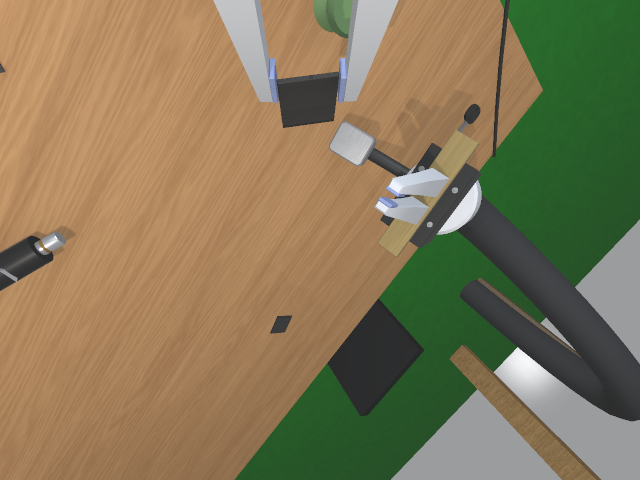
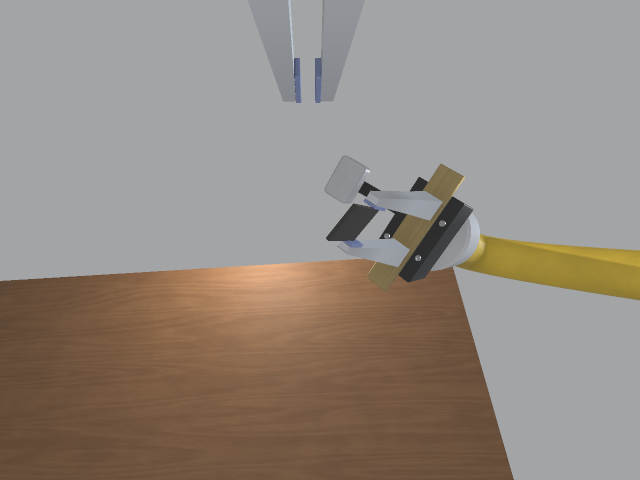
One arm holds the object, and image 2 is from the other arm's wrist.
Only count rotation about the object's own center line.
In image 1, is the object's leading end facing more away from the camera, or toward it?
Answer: away
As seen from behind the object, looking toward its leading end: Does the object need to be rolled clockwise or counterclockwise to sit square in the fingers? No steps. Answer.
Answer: clockwise
